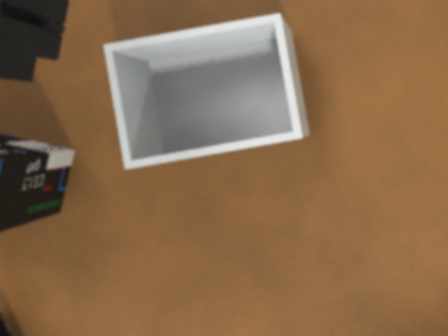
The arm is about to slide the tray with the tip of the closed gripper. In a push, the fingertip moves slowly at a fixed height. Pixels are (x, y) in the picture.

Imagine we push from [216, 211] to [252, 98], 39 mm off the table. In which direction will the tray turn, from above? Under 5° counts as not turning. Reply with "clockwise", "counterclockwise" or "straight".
counterclockwise

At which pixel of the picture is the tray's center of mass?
[217, 94]

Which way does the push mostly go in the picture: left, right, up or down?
up
